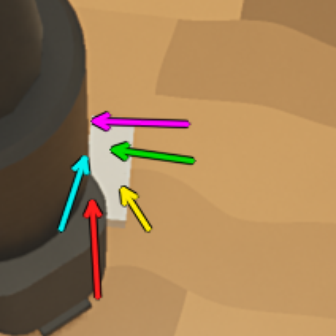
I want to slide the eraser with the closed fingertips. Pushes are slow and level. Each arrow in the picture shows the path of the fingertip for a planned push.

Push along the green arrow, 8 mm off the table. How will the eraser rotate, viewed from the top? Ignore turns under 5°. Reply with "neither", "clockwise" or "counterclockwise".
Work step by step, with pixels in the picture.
The push goes from (192, 160) to (113, 149).
In the picture, it goes mostly left.
The center of mass is at (108, 171).
The push's line passes above the center of mass.
Pushing left, above the center of mass, turns it counterclockwise.
Answer: counterclockwise
